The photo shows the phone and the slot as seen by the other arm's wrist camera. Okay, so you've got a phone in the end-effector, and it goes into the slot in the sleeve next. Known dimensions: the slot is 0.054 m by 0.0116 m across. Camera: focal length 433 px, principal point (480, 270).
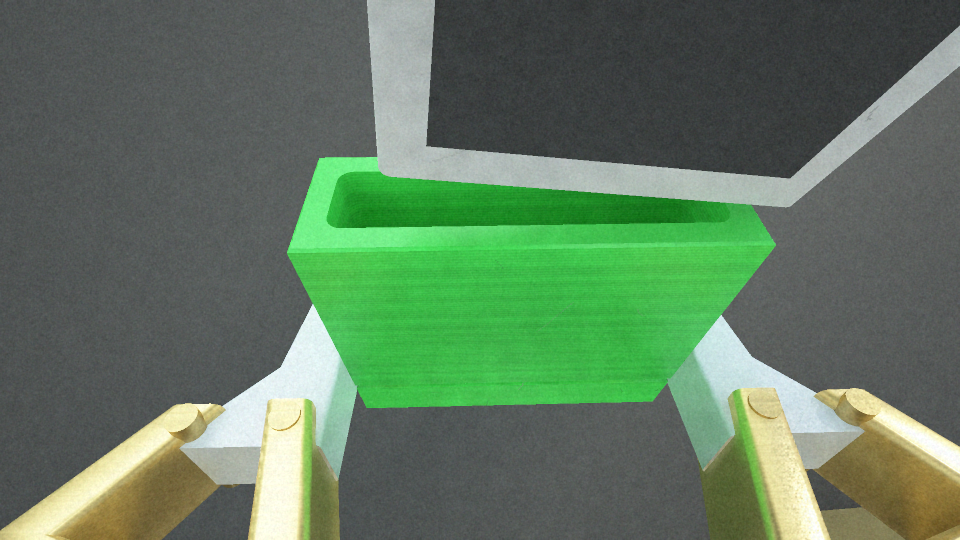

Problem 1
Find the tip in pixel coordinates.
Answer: (594, 161)
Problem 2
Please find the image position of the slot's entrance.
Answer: (527, 195)
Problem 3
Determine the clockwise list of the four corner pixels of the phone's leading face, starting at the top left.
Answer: (384, 112), (766, 150), (796, 208), (376, 175)
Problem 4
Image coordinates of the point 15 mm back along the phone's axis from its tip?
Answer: (653, 49)
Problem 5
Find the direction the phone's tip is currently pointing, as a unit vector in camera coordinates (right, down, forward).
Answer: [-0.15, 0.51, 0.85]
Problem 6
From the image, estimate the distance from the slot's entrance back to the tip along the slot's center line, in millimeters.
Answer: 6.5 mm
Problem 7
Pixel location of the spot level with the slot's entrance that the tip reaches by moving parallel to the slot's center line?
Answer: (584, 200)
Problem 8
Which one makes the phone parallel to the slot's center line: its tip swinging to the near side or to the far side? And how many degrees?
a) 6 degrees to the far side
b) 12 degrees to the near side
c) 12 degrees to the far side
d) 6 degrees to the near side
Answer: d
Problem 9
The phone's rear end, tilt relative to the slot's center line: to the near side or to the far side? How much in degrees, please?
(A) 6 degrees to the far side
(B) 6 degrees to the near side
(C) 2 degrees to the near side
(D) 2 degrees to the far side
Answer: B
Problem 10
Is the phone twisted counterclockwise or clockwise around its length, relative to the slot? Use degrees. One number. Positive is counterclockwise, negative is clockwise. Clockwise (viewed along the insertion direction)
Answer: 1
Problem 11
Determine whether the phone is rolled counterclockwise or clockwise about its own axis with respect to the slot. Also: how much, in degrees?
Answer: counterclockwise, 1 degree
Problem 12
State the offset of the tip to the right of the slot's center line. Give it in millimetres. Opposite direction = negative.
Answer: 7.9
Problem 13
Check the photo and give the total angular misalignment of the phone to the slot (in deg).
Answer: 12 degrees
